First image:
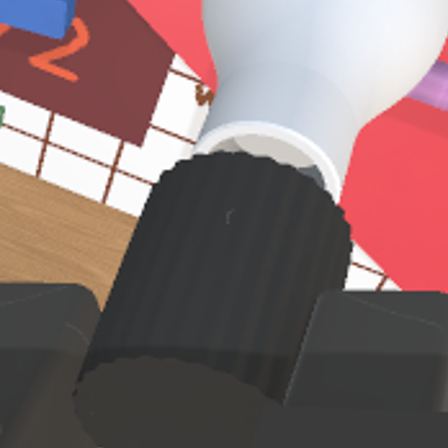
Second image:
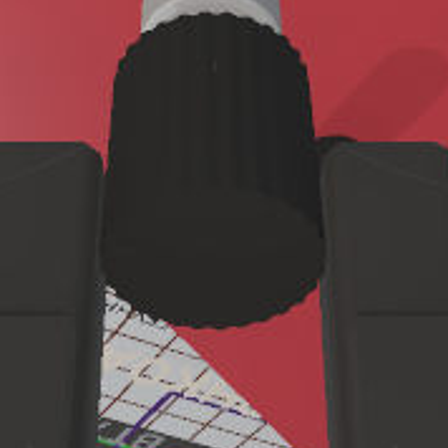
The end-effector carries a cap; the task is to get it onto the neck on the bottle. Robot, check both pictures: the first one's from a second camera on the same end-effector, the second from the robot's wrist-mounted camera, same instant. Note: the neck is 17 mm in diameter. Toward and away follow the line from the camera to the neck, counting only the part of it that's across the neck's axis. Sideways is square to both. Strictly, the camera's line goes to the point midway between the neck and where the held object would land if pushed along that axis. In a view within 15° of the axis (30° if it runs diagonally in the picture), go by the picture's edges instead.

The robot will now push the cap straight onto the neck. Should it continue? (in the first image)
Yes. It's lined up and straight, so push it straight on.
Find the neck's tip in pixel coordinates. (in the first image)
(263, 183)
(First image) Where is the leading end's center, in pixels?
(248, 230)
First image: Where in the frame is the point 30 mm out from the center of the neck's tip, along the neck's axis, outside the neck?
(194, 412)
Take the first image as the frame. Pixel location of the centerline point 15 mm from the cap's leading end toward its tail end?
(213, 343)
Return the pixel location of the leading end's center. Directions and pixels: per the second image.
(211, 89)
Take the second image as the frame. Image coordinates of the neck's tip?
(211, 50)
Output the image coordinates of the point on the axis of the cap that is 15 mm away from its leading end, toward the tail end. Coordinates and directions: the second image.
(212, 186)
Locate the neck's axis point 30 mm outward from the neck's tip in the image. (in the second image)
(211, 248)
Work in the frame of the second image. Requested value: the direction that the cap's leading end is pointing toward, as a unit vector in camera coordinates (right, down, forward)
[-0.01, -0.72, 0.69]
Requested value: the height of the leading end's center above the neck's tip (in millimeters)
6.9
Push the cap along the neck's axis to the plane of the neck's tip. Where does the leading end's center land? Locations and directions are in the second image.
(211, 49)
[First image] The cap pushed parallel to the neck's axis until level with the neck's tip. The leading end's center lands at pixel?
(263, 184)
